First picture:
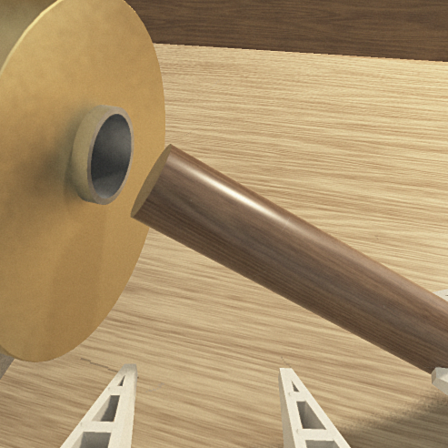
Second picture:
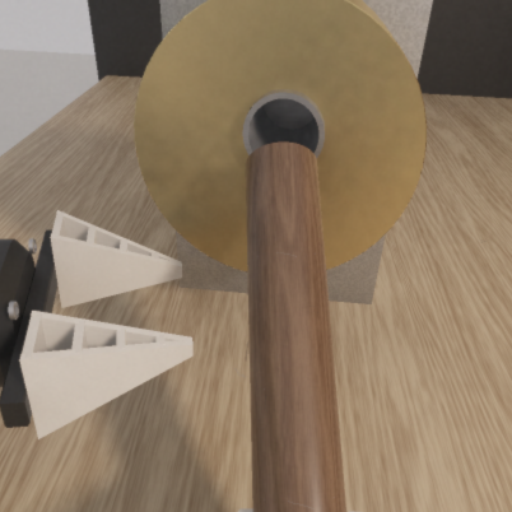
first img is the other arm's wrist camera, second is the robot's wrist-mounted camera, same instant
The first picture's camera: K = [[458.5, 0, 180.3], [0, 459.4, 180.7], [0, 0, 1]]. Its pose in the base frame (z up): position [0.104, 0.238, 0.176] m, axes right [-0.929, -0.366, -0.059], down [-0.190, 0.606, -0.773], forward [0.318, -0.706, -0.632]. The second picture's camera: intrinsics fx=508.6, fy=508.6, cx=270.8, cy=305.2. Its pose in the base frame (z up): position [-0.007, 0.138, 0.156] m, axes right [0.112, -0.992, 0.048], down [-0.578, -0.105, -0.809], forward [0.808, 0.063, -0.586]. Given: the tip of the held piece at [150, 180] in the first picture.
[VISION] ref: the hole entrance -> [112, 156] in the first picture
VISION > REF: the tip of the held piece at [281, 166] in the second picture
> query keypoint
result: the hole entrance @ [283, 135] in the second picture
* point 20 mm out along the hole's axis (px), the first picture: [180, 168]
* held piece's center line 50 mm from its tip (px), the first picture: [295, 259]
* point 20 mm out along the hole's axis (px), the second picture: [278, 156]
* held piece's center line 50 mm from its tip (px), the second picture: [288, 310]
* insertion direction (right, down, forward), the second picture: [0.09, -0.58, 0.81]
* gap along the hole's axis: 10.5 mm
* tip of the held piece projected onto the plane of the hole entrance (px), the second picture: [283, 154]
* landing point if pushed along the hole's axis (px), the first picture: [116, 173]
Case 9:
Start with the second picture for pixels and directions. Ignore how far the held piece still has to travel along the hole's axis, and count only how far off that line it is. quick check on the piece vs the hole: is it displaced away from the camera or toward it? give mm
away from the camera, 6.3 mm
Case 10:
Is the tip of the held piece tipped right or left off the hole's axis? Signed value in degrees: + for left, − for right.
+12
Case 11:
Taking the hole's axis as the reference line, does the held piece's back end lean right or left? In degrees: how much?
right, 12°
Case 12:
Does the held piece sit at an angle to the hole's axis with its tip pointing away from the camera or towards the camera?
towards
